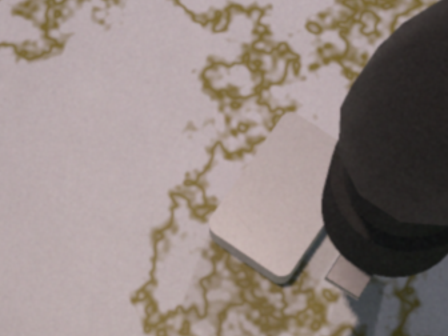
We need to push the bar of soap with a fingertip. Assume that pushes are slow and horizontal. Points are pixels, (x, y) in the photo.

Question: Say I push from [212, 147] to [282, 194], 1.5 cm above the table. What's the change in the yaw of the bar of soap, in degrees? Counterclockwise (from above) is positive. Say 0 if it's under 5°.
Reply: 0
